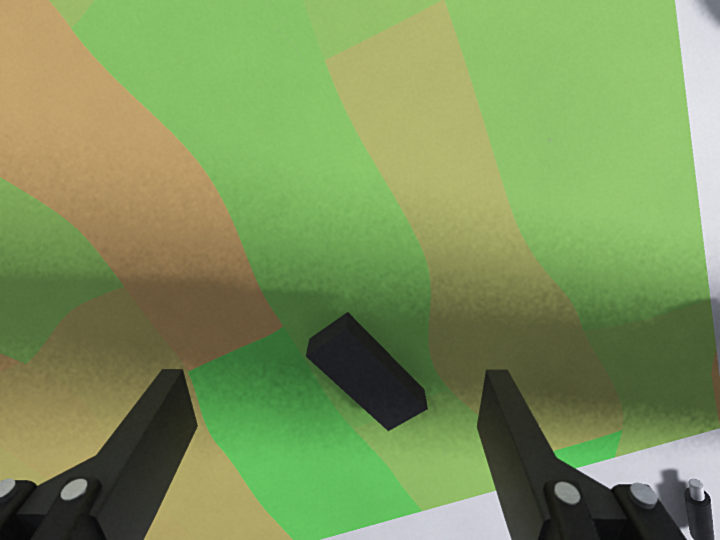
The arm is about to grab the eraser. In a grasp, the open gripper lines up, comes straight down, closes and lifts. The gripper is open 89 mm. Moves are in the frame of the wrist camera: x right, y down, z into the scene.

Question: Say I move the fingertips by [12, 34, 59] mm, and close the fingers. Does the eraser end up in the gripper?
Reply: No

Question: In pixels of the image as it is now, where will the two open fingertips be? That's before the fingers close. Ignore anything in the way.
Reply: [272, 432] and [468, 433]

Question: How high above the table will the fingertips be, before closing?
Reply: 4 mm

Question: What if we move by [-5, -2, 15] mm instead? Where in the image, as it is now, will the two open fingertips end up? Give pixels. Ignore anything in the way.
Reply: [195, 380] and [453, 380]

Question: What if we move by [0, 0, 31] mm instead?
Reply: [224, 373] and [456, 374]
